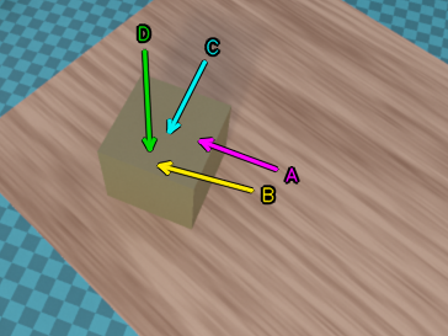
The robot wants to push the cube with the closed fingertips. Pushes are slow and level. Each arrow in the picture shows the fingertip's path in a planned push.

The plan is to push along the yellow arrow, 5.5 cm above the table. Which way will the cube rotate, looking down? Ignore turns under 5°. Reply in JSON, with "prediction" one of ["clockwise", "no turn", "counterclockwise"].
{"prediction": "clockwise"}
